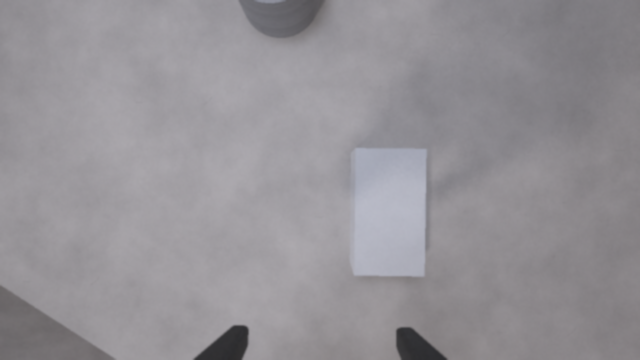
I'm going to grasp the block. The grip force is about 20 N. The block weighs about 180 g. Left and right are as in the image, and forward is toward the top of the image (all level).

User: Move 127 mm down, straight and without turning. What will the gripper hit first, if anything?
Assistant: The block

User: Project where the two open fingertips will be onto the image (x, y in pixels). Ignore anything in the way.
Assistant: [286, 254] and [358, 255]

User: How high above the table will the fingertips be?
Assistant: 14 mm

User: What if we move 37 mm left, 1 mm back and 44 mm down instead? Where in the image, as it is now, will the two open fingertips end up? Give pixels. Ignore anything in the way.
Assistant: [204, 294] and [311, 295]

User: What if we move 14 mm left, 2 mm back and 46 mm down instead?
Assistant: [244, 295] and [350, 297]

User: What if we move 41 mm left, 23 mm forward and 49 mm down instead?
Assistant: [199, 251] and [303, 252]
